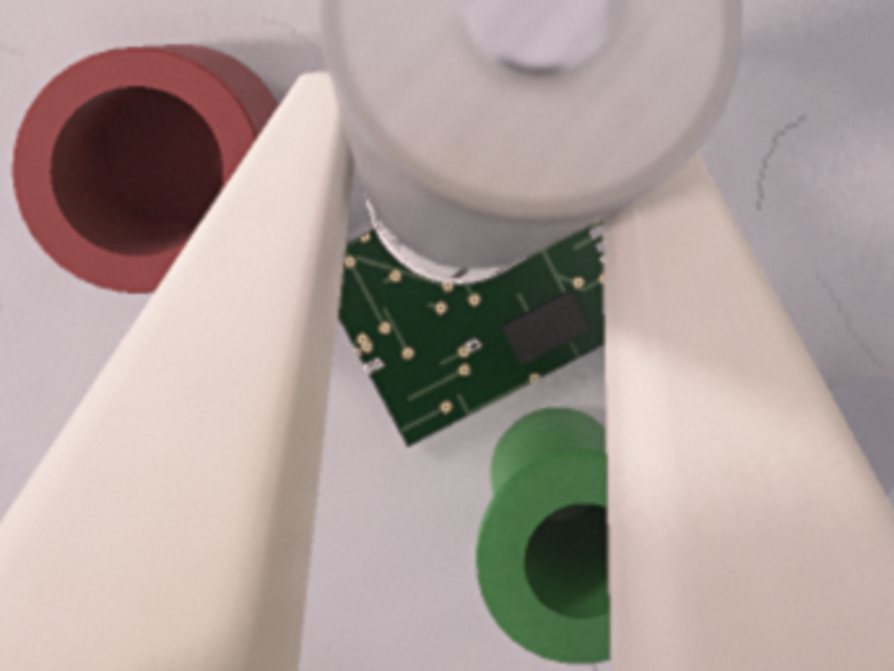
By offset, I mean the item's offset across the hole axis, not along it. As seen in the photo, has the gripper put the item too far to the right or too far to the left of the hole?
It has put it too far to the right.
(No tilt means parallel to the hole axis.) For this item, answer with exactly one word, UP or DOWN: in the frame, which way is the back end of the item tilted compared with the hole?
UP
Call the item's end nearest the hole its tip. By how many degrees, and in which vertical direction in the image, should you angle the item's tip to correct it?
16° up
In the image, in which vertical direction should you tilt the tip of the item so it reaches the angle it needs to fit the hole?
Up
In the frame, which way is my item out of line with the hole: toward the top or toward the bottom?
bottom
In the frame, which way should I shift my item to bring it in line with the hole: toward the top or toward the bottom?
top
